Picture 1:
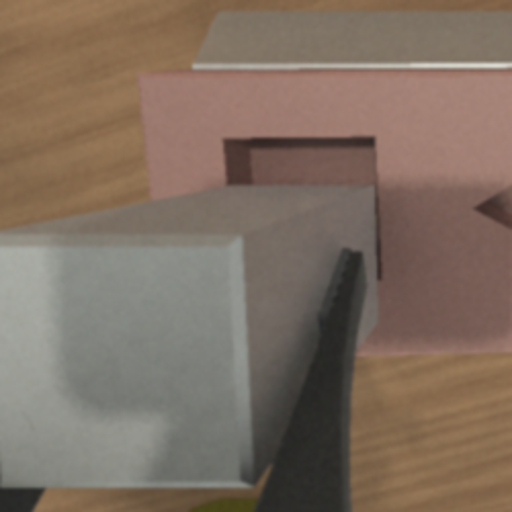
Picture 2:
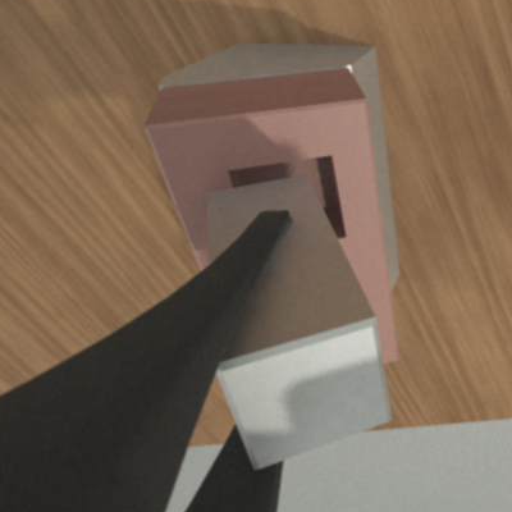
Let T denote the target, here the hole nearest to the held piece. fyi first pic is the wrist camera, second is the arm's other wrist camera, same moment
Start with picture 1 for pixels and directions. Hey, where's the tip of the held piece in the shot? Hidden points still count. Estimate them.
(308, 253)
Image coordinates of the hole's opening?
(304, 211)
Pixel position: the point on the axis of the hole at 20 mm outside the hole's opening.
(284, 230)
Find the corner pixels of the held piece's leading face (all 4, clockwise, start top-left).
(241, 189), (370, 189), (373, 315), (247, 315)
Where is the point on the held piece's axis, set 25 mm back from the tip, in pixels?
(273, 273)
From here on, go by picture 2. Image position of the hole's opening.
(291, 206)
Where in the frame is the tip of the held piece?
(268, 223)
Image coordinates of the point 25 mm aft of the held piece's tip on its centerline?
(277, 259)
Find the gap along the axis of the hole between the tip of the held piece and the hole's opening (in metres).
0.0065
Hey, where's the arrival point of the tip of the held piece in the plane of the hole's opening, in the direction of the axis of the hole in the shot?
(268, 214)
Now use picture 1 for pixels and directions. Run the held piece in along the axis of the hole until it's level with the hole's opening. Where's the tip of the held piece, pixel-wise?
(313, 246)
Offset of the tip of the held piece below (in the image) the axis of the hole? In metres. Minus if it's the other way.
0.0083
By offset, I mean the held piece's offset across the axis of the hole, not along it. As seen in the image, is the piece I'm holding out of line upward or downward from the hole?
downward
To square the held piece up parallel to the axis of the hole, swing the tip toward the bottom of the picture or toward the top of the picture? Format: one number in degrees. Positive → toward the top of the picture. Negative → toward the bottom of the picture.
5.6
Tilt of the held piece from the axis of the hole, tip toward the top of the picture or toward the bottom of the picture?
Down
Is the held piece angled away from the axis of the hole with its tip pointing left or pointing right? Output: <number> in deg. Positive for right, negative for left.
3.7
